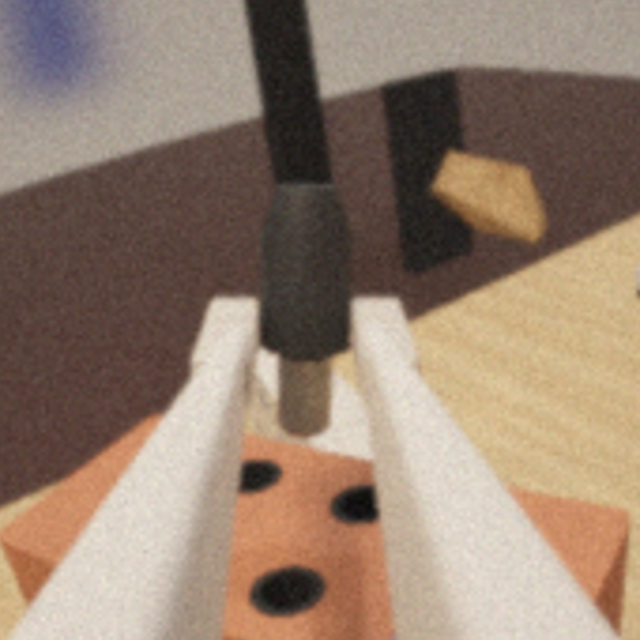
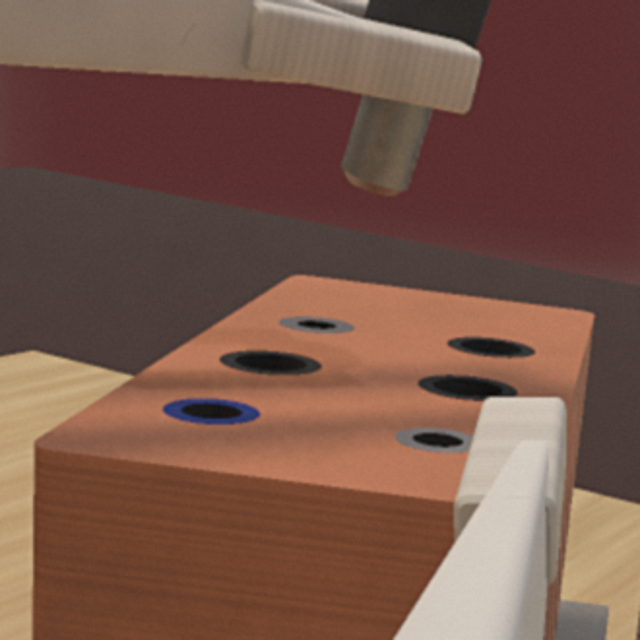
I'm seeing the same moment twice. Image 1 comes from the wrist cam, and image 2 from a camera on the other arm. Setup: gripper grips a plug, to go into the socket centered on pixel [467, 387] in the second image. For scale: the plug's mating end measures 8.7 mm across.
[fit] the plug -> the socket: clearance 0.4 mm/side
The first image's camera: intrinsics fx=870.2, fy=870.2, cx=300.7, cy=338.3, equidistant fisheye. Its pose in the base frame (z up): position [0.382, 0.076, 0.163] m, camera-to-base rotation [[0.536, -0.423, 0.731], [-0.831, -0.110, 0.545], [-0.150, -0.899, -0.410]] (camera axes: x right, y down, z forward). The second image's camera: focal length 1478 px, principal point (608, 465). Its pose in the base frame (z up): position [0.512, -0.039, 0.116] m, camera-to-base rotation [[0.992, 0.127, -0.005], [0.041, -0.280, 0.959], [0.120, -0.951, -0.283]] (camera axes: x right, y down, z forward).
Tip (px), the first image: (304, 431)
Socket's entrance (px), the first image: (364, 503)
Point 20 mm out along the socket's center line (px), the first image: (351, 410)
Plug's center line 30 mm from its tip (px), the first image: (306, 242)
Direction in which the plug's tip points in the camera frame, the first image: [-0.01, 0.97, 0.25]
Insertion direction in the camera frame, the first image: [0.15, 0.90, 0.41]
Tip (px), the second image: (371, 186)
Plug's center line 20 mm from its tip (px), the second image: (420, 32)
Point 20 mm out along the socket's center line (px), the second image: (482, 235)
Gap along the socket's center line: 24.4 mm
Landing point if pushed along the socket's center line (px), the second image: (357, 374)
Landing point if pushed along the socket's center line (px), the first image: (325, 550)

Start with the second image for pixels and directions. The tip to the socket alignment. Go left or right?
Right

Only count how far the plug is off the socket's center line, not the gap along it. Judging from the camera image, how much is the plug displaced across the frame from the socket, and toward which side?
14.4 mm toward the left

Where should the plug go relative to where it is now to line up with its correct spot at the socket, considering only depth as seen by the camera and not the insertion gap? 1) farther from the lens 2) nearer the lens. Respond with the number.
2

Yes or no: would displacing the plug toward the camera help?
Yes

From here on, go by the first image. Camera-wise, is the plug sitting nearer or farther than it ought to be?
nearer

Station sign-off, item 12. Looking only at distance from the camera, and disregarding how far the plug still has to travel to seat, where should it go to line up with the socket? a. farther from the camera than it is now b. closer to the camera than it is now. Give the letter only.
a
